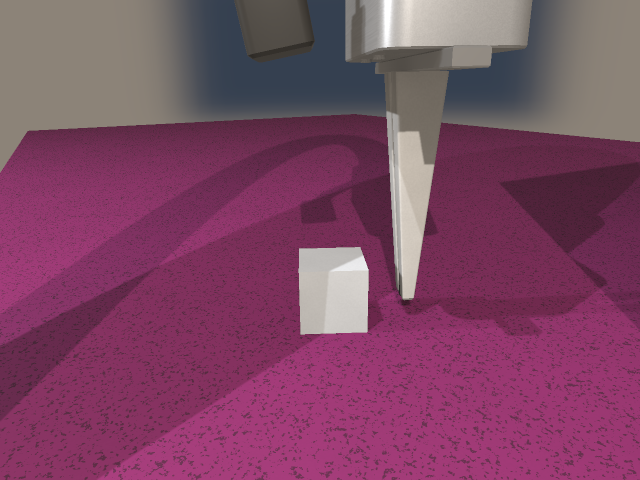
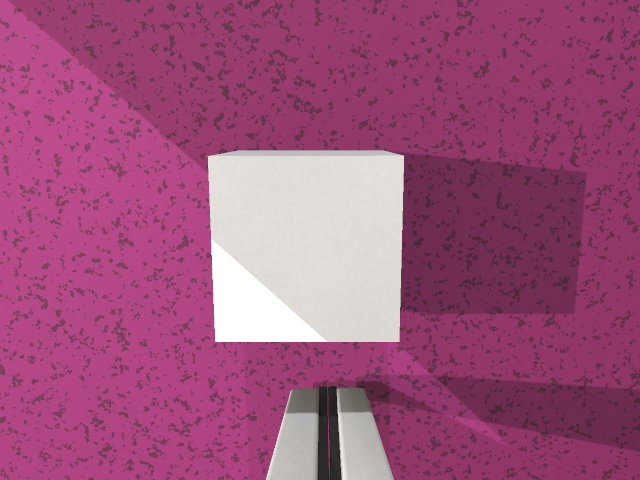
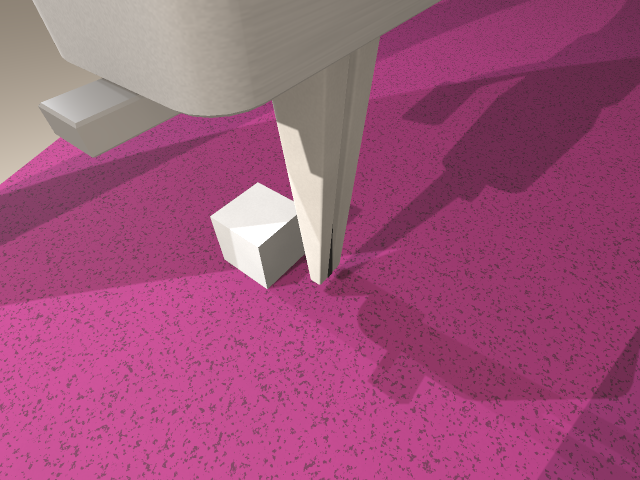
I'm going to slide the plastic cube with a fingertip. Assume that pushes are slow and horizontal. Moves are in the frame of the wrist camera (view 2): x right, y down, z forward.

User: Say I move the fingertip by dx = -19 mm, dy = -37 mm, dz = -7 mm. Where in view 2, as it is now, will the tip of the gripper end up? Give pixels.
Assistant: [232, 227]

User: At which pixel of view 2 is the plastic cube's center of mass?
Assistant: [308, 234]

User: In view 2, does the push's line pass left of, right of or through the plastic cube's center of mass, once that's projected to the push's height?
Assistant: Left of it

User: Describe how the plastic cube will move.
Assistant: It slides, and turns clockwise by about 30° (seen from above).
